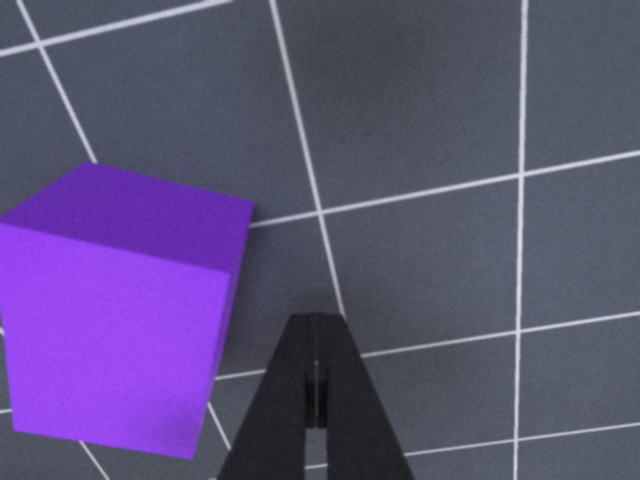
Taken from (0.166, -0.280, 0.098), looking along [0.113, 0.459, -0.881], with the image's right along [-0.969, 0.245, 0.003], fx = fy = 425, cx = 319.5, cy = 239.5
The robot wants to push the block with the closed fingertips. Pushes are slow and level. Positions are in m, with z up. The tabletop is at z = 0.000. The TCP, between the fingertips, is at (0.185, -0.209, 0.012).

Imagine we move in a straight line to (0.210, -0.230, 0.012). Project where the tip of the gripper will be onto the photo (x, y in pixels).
(194, 288)

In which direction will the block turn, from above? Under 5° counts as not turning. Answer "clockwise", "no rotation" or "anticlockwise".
anticlockwise
